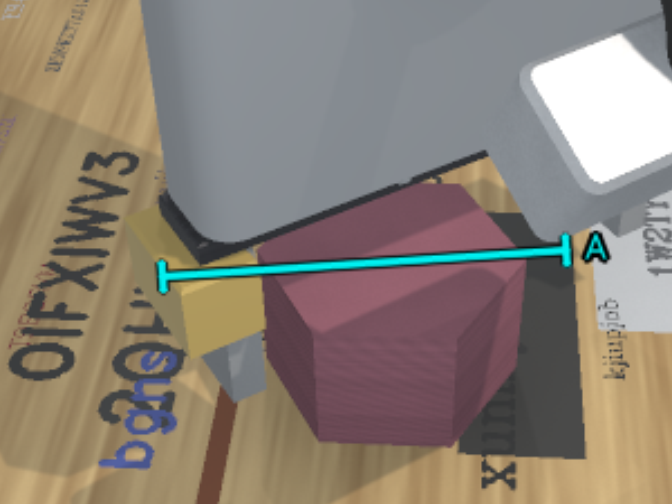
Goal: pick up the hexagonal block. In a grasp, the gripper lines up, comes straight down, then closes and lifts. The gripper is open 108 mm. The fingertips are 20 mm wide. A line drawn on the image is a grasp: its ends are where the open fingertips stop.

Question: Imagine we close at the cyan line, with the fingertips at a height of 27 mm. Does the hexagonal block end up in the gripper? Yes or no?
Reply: Yes
